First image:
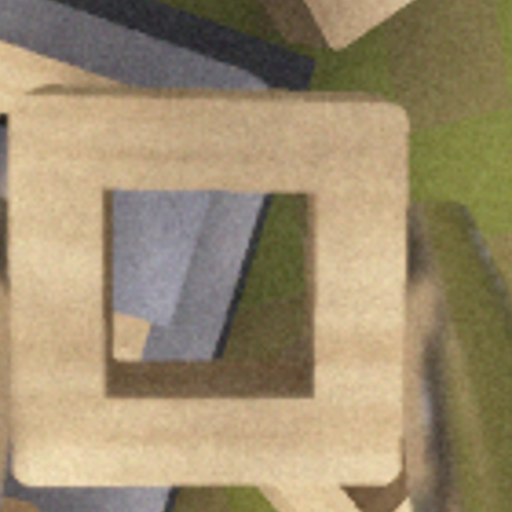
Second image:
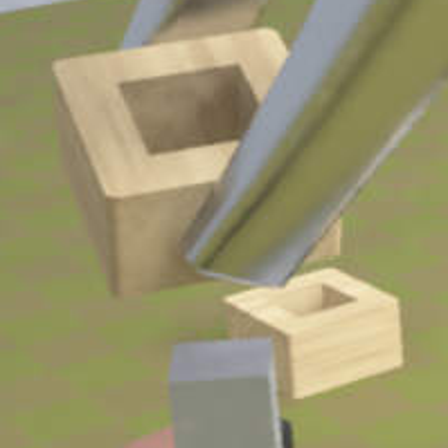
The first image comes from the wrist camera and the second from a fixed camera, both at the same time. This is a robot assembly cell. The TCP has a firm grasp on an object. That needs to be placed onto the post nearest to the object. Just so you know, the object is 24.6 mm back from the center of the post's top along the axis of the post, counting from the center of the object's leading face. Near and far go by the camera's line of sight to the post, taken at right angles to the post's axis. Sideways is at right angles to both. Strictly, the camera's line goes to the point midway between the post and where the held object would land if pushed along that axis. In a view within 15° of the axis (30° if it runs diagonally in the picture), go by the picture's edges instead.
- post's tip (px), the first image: (126, 241)
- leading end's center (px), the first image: (210, 266)
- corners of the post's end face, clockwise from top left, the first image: (81, 153), (210, 194), (168, 327), (38, 290)
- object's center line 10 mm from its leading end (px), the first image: (210, 281)
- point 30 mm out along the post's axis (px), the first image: (226, 286)
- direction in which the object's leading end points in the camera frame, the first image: [-0.14, -0.17, 0.98]
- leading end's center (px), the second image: (197, 208)
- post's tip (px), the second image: (220, 359)
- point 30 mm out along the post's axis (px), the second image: (202, 173)
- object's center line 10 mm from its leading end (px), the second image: (196, 154)
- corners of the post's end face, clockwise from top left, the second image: (174, 343), (272, 337), (269, 375), (167, 382)
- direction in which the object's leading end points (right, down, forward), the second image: [-0.07, 0.75, 0.66]
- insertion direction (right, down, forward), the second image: [0.05, 0.93, 0.37]
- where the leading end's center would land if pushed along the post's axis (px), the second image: (213, 359)
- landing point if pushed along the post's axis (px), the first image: (129, 231)

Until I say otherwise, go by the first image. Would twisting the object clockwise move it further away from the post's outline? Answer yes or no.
No

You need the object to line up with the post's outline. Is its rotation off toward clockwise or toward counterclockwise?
It's off toward counterclockwise.

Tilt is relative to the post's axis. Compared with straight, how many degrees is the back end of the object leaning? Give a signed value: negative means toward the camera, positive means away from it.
-19°

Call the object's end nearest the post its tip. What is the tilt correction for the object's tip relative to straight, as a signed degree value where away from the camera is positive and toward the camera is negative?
-19°

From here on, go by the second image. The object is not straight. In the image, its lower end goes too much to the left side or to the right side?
left

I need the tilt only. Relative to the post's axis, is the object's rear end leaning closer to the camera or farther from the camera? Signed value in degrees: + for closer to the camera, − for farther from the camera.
20

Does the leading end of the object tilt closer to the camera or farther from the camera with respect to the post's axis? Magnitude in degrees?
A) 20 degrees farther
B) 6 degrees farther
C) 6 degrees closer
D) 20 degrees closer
A
